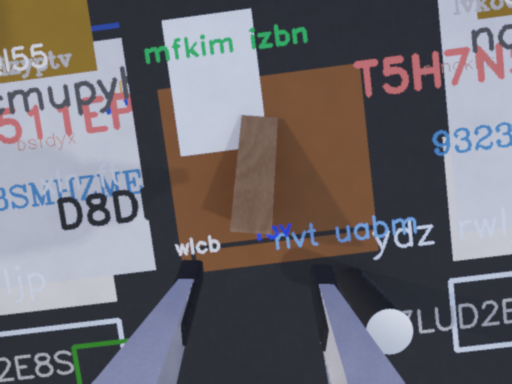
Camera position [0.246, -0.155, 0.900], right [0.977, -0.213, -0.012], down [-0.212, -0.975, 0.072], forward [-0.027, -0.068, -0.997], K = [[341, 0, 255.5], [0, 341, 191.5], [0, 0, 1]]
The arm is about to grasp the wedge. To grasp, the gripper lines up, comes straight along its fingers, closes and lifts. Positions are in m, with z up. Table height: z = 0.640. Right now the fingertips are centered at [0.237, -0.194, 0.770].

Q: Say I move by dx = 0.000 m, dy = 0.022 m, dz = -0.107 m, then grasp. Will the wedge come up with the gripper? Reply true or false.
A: true

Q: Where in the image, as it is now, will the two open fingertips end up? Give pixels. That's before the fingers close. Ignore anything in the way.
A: [221, 192] and [280, 194]
